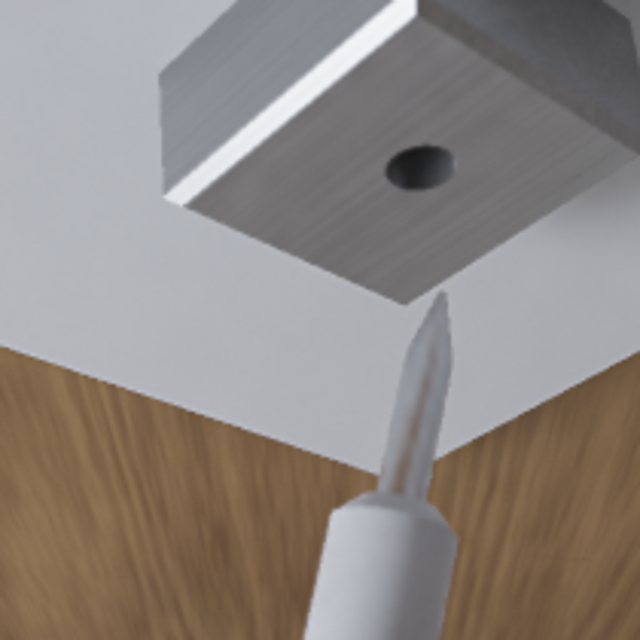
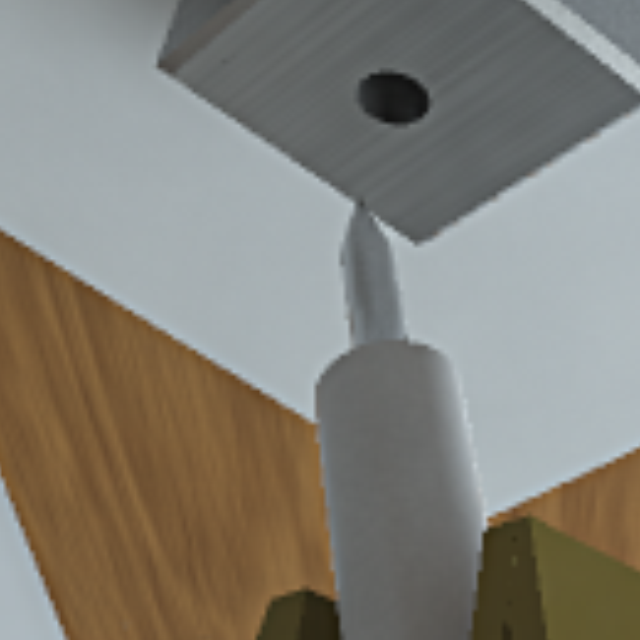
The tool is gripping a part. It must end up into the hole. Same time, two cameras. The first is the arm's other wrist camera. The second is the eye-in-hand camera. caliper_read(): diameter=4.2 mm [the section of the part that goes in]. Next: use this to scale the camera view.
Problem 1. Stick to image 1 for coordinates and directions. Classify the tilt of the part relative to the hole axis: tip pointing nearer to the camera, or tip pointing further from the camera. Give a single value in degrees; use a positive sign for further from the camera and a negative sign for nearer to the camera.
-7
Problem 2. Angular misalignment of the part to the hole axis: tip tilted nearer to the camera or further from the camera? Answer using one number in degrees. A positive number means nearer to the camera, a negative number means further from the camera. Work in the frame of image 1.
7
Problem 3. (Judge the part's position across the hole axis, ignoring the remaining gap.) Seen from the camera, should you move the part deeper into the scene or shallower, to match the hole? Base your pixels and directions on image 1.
Shallower
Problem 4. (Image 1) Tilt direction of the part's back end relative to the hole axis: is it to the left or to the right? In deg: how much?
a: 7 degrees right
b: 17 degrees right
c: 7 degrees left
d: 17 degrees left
d
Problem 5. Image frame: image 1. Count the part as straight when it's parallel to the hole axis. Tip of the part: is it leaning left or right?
Right.
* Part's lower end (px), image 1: [442, 292]
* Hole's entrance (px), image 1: [421, 168]
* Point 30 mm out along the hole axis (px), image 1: [459, 465]
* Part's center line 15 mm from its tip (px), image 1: [409, 452]
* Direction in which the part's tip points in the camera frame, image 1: [0.21, -0.94, 0.26]
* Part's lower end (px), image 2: [358, 202]
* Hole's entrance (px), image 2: [393, 98]
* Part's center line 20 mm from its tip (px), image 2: [384, 376]
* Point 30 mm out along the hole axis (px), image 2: [326, 379]
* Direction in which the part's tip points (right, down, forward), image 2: [-0.14, -0.67, 0.73]
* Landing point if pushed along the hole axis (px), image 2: [386, 92]
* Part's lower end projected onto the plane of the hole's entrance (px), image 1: [427, 173]
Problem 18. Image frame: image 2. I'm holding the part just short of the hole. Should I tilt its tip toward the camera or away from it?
Toward the camera.
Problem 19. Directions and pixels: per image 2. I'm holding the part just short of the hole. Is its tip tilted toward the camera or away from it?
Away from the camera.
